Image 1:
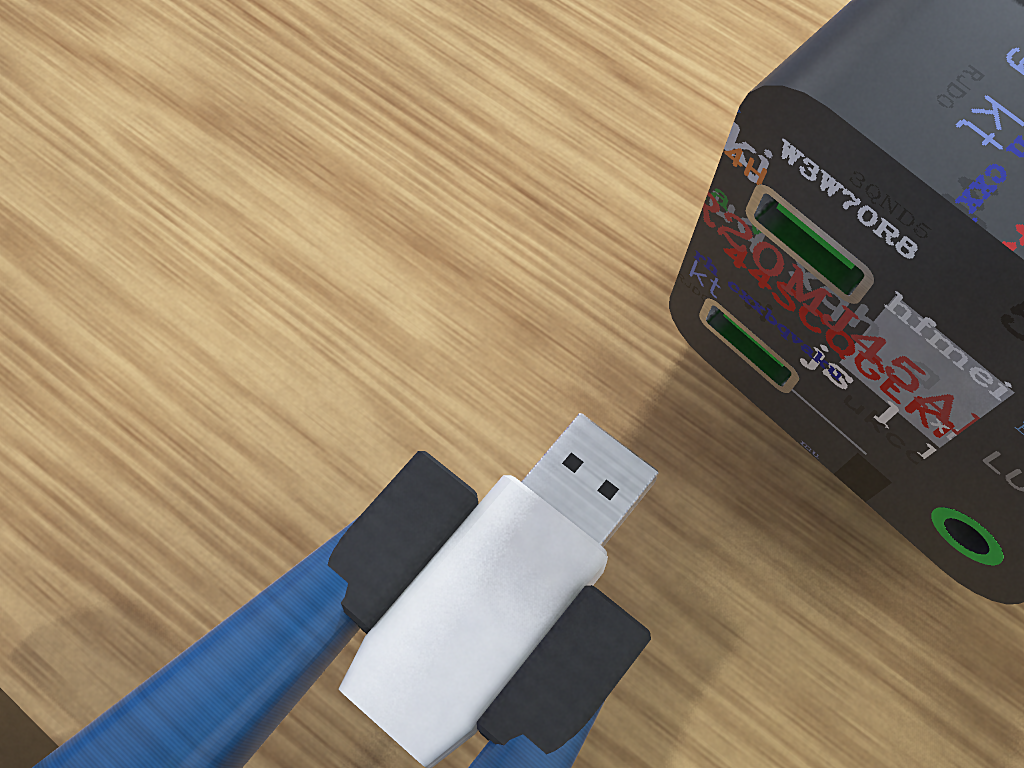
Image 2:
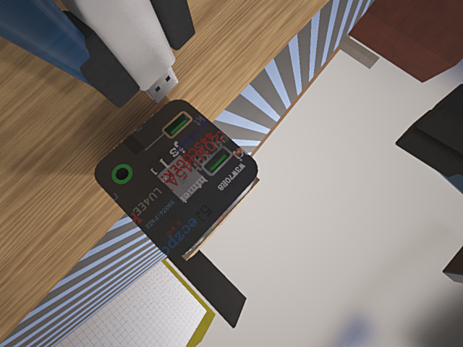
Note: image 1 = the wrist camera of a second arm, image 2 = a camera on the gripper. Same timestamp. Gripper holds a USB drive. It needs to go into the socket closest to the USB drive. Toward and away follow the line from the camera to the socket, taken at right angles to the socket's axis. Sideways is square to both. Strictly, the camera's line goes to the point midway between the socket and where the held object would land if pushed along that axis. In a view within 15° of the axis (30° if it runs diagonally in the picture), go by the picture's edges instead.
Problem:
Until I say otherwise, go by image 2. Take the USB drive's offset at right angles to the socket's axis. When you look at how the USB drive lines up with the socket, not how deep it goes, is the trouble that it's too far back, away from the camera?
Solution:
Yes

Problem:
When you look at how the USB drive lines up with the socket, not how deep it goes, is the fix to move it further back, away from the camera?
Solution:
No

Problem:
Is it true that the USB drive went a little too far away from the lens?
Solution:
Yes

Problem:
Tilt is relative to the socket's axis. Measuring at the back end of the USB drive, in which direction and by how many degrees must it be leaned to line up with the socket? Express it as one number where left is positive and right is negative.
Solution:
-5°

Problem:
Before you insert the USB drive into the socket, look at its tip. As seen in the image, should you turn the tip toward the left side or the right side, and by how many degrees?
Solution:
The left side, 5 degrees

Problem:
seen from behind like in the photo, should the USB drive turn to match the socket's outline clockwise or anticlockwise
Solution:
clockwise

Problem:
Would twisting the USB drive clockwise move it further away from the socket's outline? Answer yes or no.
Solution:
No

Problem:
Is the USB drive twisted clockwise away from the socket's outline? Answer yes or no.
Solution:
No

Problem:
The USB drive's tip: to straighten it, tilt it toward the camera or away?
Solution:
Toward, by 2°.

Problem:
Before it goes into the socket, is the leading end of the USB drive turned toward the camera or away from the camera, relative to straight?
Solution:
away
